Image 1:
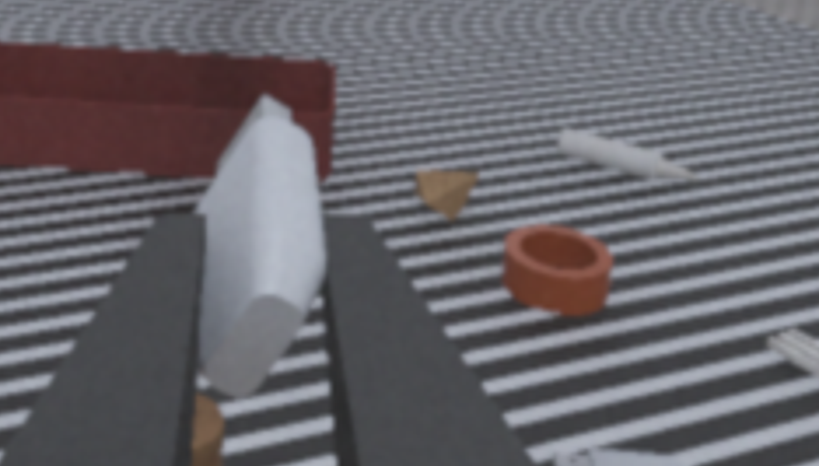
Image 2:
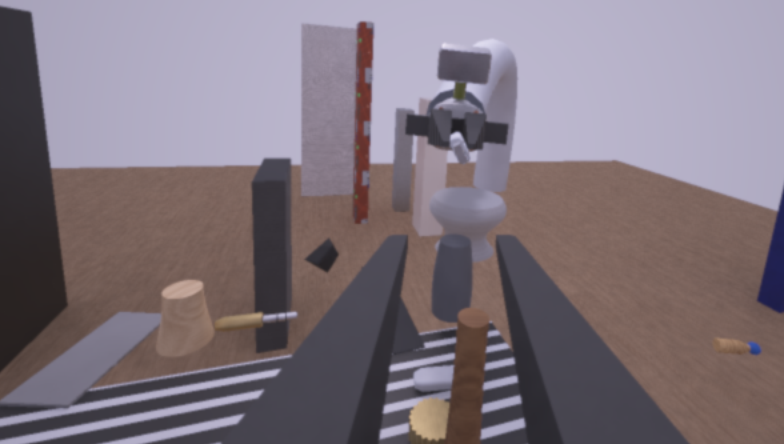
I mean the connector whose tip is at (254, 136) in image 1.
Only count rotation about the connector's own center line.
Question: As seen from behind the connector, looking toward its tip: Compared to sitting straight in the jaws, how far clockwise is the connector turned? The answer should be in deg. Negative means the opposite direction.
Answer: 32

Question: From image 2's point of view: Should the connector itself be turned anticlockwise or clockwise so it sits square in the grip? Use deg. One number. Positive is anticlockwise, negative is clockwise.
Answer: -32

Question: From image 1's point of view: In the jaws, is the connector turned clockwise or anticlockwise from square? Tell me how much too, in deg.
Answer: 32° clockwise

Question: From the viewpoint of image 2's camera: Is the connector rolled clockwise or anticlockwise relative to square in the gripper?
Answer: anticlockwise
